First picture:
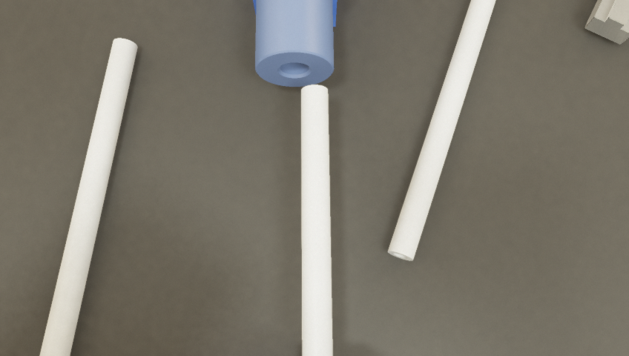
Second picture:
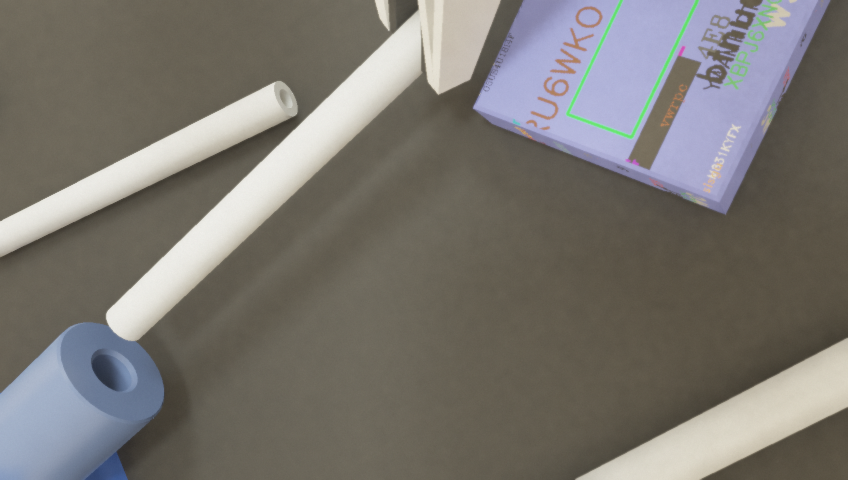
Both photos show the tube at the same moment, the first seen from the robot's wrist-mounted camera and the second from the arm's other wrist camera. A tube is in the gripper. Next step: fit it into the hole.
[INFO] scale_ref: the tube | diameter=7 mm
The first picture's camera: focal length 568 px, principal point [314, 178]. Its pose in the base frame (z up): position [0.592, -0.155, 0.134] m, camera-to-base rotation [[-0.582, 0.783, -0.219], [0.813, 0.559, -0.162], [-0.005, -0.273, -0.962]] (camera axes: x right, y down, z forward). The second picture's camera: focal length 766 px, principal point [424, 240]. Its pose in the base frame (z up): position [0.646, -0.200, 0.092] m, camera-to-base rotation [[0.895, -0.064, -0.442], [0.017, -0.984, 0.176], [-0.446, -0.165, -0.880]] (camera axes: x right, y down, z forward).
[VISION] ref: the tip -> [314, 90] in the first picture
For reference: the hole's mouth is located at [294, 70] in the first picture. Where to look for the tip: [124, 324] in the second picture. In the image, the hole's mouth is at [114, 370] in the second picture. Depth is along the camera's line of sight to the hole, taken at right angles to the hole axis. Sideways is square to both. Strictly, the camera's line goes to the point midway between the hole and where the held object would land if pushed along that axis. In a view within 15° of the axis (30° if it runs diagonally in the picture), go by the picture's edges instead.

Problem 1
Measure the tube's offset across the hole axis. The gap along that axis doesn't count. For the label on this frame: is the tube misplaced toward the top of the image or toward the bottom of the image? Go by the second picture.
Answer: Top

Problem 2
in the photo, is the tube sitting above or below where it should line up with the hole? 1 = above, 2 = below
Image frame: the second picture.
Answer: 1

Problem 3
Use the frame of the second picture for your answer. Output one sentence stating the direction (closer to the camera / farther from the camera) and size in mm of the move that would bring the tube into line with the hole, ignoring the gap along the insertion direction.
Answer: Move it 2.7 mm closer to the camera.

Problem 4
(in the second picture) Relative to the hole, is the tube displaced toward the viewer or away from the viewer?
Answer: Away from the viewer

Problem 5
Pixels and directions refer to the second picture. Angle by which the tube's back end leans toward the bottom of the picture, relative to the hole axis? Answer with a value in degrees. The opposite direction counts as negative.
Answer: 0
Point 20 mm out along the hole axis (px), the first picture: [294, 141]
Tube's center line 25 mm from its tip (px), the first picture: [315, 182]
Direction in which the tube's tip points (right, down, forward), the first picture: [-0.01, -0.96, 0.27]
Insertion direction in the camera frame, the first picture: [-0.01, -0.96, 0.27]
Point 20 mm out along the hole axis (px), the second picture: [191, 298]
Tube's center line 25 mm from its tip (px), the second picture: [222, 231]
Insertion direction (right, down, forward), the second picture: [-0.73, 0.63, 0.25]
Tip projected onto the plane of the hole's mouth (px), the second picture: [102, 345]
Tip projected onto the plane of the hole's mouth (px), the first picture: [314, 69]

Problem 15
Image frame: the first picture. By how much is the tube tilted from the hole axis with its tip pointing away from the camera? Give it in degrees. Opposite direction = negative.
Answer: 0

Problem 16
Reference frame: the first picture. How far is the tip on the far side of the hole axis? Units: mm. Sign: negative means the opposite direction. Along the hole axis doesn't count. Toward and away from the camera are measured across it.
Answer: -0.5
